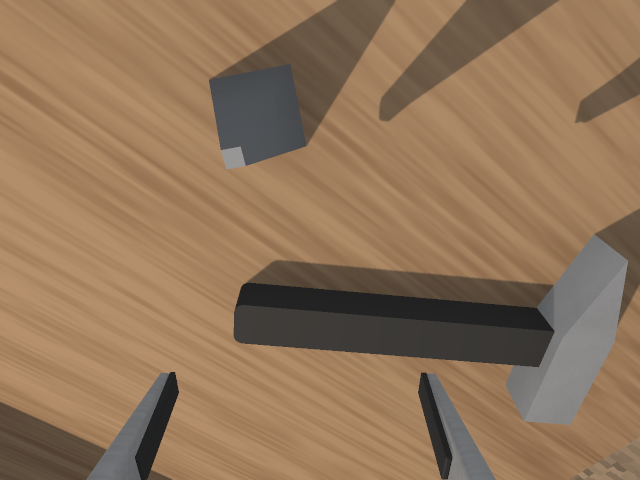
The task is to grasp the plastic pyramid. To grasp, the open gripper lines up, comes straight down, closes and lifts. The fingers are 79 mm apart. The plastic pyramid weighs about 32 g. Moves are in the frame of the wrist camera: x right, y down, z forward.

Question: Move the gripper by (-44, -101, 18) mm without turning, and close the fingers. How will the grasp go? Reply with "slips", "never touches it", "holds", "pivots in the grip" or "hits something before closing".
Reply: slips

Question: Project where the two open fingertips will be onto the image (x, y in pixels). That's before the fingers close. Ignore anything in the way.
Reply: (74, 91) and (290, 93)

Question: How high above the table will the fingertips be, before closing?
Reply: 31 mm

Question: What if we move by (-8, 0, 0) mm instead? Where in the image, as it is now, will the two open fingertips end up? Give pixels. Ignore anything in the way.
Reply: (152, 381) and (394, 382)

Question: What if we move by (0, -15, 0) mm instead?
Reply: (177, 336) and (419, 337)

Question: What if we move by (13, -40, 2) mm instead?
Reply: (218, 259) and (456, 260)

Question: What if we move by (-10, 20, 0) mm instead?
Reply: (146, 442) and (388, 442)

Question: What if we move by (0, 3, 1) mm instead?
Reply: (178, 390) and (418, 390)

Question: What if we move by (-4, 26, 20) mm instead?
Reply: (184, 433) and (395, 433)

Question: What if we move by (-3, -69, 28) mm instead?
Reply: (194, 181) and (395, 183)

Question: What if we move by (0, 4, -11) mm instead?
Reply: (166, 405) and (427, 405)
